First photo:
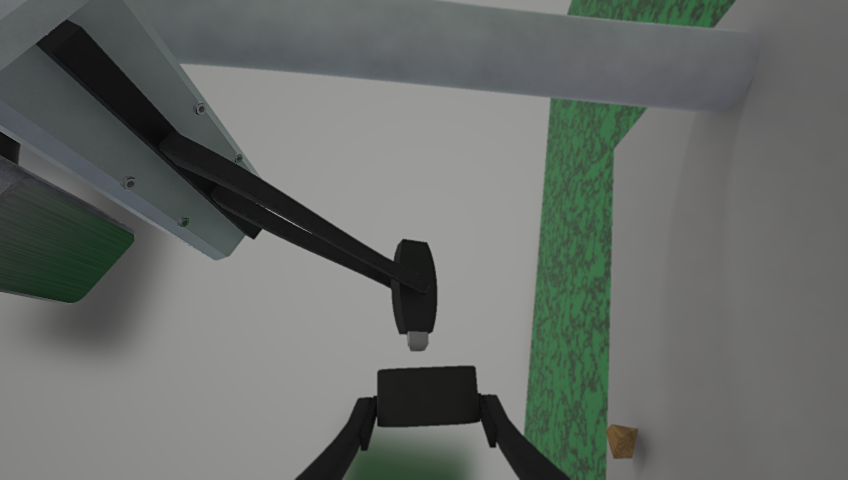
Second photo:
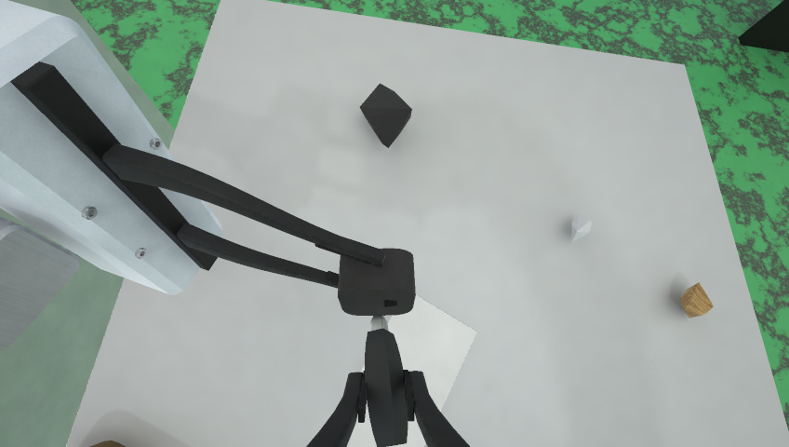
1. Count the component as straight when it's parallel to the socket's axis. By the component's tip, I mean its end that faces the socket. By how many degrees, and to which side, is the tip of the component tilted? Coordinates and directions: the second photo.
6° to the left
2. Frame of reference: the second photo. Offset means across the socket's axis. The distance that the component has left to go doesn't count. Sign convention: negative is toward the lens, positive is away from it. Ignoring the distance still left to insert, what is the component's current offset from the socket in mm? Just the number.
-2.7
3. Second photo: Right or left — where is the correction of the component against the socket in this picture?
Right
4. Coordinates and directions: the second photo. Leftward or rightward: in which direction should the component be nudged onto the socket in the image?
Rightward
